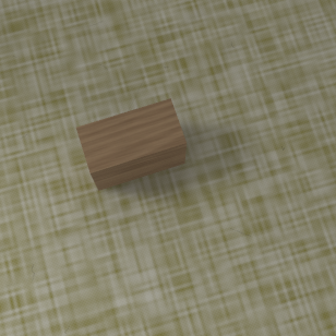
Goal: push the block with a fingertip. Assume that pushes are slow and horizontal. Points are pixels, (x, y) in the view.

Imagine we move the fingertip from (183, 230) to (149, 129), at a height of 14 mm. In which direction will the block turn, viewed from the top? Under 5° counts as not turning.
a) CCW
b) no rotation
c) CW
a
